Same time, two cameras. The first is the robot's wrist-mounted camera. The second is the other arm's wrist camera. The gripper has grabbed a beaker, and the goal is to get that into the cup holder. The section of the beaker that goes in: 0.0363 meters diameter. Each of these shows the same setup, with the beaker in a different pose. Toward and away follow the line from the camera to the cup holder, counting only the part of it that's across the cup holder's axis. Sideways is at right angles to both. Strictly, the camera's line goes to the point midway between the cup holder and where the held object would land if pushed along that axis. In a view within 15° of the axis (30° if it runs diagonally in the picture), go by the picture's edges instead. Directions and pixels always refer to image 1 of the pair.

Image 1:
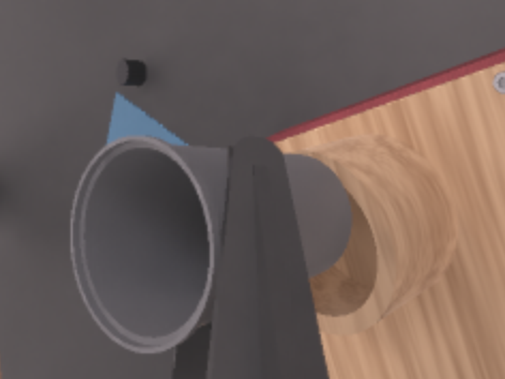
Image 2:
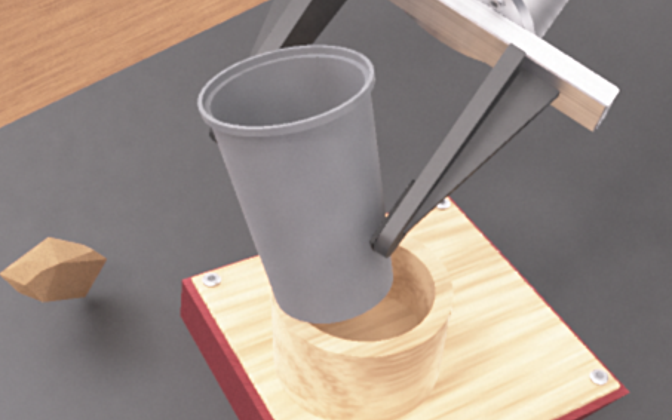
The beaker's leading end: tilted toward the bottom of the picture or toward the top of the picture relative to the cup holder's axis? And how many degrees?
Down, 5°
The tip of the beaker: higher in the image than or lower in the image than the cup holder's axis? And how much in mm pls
Higher, 9 mm
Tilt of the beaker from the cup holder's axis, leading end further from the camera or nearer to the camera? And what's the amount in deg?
Further, 13°
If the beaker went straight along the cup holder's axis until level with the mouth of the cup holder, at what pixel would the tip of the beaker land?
x=306, y=210

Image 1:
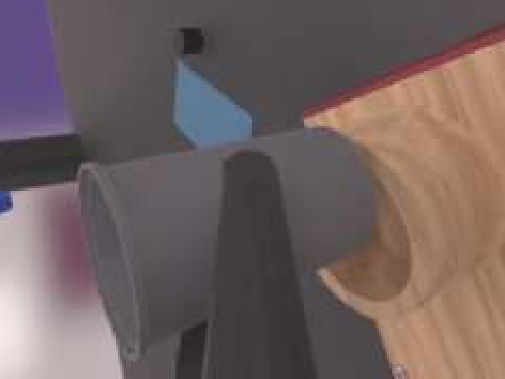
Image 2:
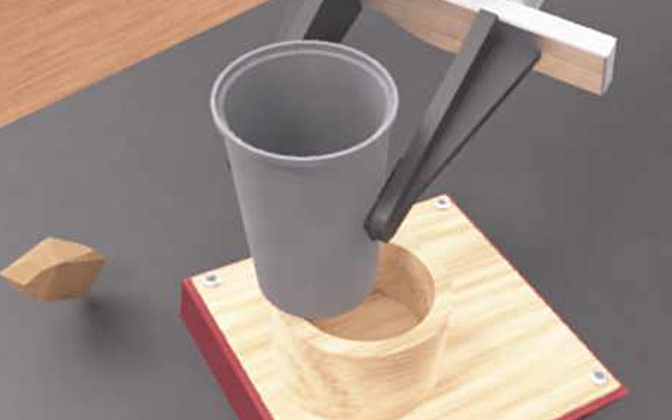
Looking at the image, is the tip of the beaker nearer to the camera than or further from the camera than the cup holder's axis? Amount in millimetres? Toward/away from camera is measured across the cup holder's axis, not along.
Nearer, 9 mm
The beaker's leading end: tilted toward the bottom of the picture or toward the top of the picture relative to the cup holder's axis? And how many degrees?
Down, 5°
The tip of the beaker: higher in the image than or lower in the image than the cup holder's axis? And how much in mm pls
Higher, 11 mm
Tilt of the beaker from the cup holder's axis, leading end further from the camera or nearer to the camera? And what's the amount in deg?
Nearer, 2°
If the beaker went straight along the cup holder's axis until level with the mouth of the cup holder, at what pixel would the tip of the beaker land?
x=347, y=183

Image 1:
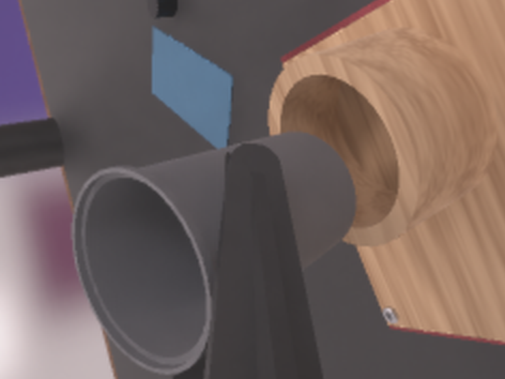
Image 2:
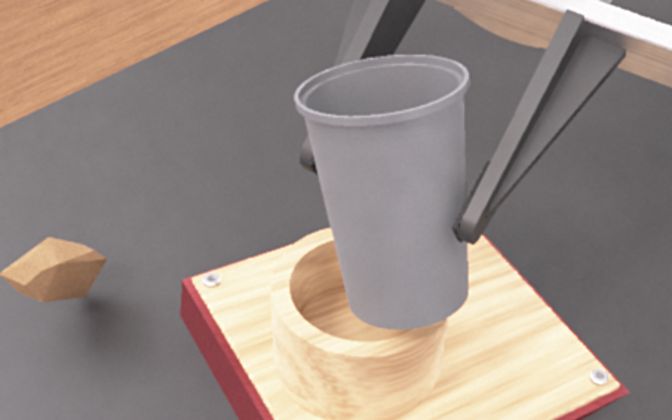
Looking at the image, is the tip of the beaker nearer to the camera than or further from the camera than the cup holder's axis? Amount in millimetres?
Further, 14 mm
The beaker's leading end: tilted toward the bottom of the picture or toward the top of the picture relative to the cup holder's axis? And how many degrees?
Down, 1°
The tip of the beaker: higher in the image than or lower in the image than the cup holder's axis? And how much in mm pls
Lower, 6 mm
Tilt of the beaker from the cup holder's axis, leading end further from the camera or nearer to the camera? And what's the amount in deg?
Further, 18°
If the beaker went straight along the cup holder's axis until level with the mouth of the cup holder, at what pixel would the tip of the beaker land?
x=314, y=184

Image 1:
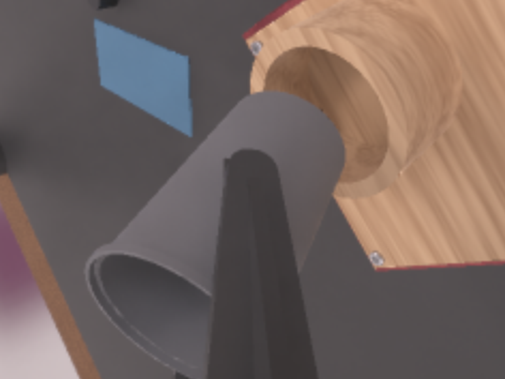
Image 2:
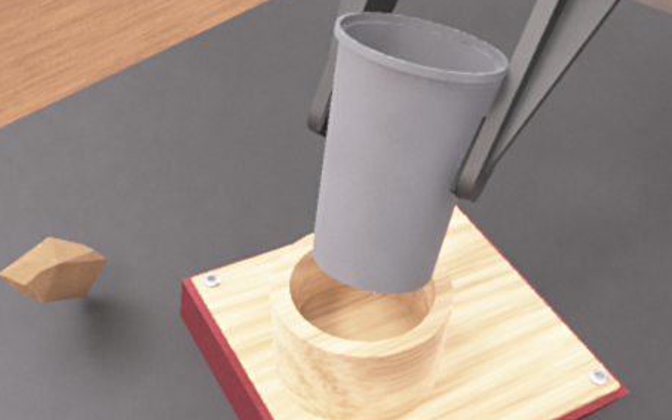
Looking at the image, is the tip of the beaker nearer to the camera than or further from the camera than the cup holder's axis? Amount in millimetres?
Further, 4 mm
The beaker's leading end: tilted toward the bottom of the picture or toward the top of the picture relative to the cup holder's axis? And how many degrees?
Up, 15°
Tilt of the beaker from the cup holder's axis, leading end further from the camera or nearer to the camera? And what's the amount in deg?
Further, 6°
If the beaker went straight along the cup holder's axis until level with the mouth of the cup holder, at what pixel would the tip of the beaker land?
x=313, y=122

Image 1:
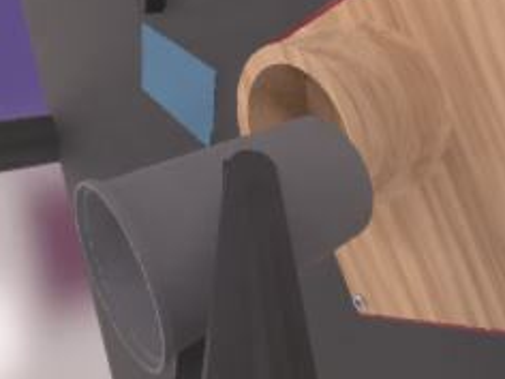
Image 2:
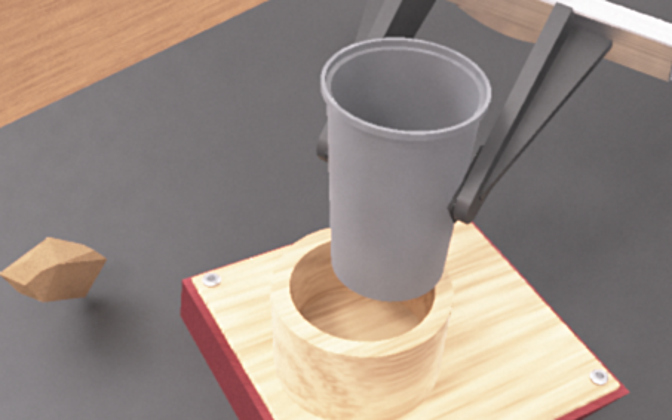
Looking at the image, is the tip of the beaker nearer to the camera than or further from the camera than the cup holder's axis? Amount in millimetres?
Nearer, 5 mm
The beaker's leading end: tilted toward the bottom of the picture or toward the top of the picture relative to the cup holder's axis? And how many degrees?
0°
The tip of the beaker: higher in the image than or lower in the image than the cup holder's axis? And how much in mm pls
Lower, 13 mm
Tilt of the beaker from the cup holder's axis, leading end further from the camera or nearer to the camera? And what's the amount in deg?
0°
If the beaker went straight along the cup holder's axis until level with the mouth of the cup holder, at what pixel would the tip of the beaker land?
x=323, y=177
